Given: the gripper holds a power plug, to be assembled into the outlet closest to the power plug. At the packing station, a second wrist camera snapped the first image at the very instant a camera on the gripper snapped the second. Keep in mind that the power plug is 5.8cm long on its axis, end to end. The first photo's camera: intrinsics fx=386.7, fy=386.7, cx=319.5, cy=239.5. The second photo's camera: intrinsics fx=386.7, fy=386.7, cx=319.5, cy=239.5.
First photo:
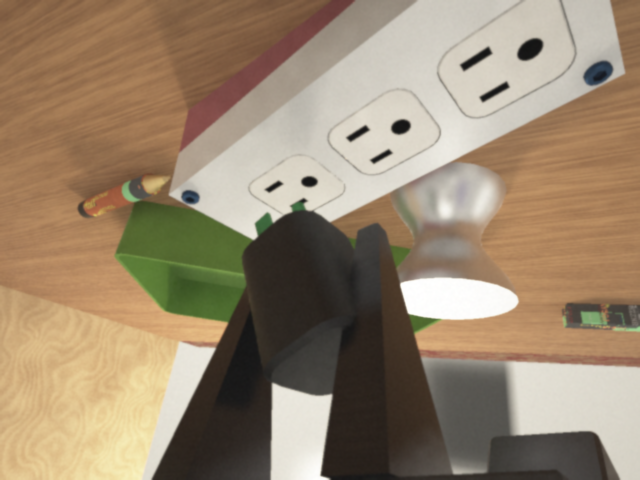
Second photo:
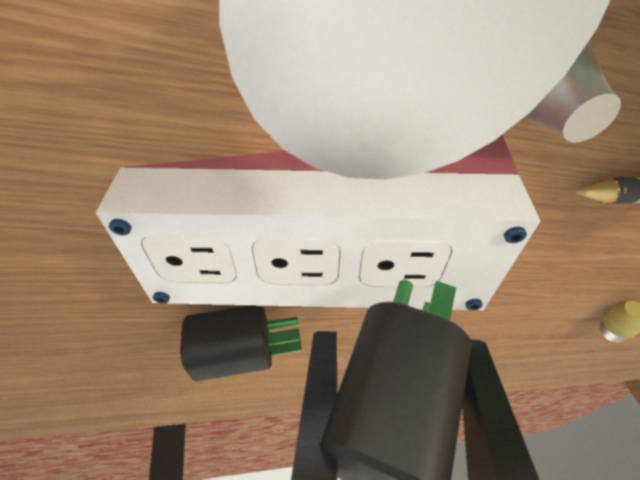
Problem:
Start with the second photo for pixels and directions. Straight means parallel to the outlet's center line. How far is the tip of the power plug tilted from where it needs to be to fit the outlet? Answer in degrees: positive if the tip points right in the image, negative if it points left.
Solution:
+19.3°
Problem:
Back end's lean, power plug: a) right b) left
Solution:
b
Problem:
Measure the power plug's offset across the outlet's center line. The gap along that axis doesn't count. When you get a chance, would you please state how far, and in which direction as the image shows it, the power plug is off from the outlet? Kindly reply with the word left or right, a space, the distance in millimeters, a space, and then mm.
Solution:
right 5.4 mm
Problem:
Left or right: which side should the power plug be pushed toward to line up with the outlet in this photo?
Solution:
left
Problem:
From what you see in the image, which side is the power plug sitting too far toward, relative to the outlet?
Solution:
The right
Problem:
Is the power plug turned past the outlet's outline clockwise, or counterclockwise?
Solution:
clockwise
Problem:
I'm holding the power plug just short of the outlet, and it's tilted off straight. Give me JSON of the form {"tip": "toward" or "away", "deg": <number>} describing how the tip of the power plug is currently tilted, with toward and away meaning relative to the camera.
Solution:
{"tip": "away", "deg": 5.5}
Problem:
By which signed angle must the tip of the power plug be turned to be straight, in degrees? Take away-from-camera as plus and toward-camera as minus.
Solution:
-5.5°
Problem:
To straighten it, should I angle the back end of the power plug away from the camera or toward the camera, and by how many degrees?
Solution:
Away from the camera, 5.5 degrees
